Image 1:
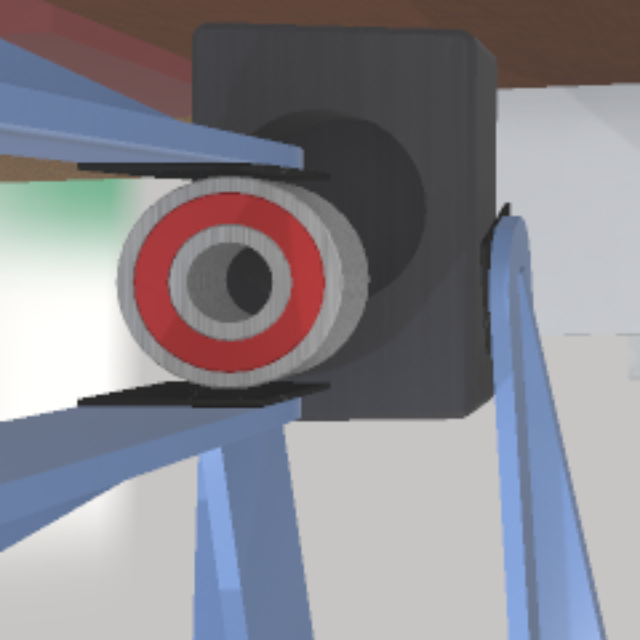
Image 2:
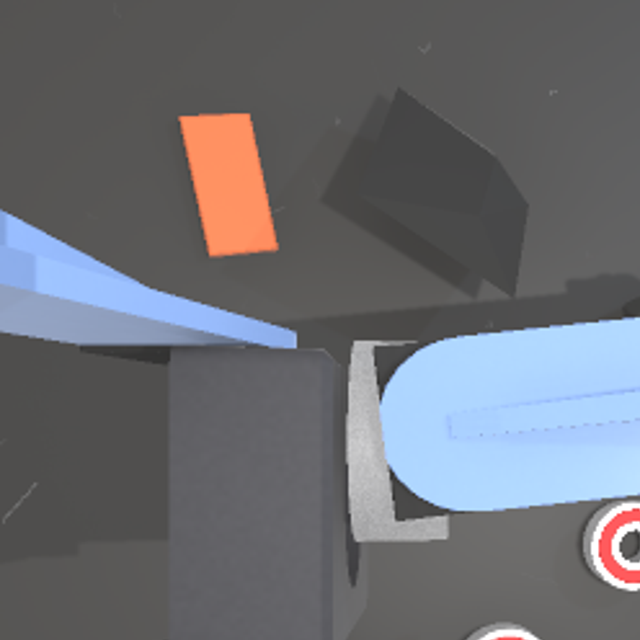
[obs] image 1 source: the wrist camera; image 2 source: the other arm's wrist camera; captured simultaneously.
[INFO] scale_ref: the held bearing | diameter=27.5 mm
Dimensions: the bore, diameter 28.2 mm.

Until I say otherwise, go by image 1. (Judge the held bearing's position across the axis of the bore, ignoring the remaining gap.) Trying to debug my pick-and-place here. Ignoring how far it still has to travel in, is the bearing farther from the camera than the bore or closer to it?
Farther
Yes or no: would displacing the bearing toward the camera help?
Yes
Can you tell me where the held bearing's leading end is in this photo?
(265, 279)
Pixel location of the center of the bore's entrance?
(322, 208)
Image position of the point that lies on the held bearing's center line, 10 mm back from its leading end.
(235, 282)
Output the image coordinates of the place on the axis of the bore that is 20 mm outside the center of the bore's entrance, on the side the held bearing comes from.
(267, 203)
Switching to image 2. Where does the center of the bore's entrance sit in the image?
(354, 491)
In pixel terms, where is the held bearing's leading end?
(356, 441)
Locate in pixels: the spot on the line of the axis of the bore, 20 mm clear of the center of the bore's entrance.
(497, 490)
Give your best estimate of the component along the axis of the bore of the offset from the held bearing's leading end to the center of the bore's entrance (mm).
1.2 mm
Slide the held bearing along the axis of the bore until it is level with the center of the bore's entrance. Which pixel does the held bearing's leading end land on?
(347, 441)
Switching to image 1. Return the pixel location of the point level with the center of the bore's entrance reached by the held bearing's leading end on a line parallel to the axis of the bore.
(268, 279)
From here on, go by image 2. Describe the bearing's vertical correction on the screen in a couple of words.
Move it down
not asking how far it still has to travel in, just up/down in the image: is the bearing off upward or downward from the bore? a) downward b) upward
b
